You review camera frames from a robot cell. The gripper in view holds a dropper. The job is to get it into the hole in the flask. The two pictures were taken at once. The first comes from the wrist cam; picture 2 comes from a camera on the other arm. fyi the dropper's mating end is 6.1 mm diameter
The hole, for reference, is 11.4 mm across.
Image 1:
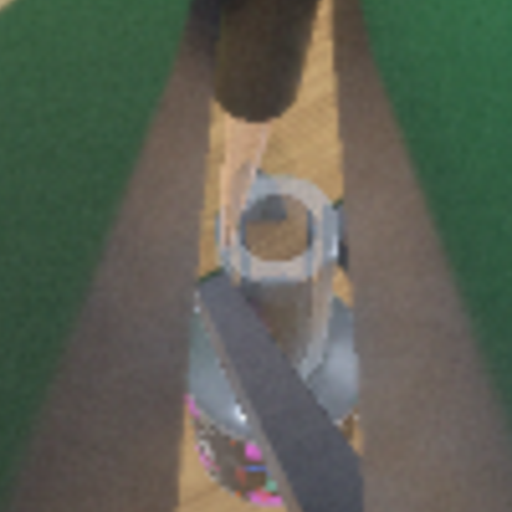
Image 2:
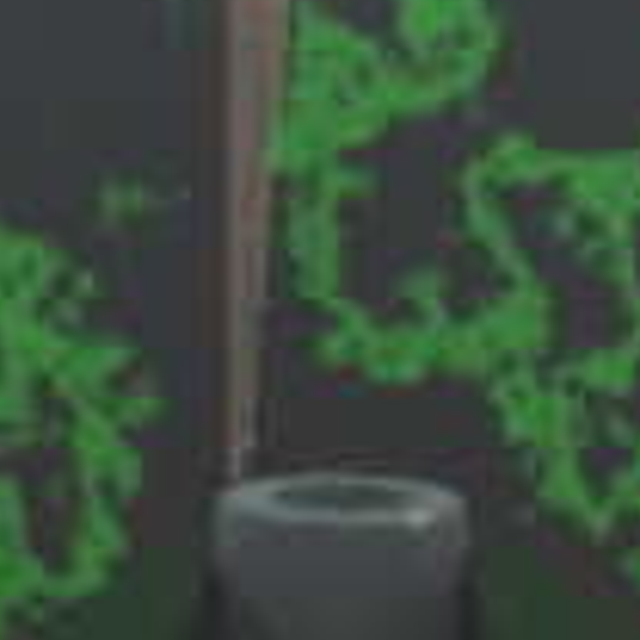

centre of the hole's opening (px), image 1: [277, 227]
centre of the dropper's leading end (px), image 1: [226, 245]
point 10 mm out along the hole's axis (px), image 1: [277, 198]
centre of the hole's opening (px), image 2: [342, 496]
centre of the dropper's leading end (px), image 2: [236, 476]
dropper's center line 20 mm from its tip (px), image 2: [247, 209]
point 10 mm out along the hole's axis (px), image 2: [345, 362]
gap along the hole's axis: 1.1 mm
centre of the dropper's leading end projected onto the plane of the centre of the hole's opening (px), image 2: [236, 491]
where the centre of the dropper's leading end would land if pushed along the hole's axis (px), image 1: [227, 247]
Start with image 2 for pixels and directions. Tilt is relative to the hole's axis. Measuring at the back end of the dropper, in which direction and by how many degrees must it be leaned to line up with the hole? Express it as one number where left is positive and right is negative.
+1.6°
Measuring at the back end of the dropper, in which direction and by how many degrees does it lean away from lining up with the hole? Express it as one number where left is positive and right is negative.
-1.6°
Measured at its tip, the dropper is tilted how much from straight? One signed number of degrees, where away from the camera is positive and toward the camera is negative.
+6.2°
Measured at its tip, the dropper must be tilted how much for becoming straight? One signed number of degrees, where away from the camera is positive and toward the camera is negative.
-6.2°
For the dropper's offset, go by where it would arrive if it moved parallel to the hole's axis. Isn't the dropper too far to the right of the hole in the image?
No
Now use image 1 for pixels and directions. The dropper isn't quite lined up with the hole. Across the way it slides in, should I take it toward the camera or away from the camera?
away
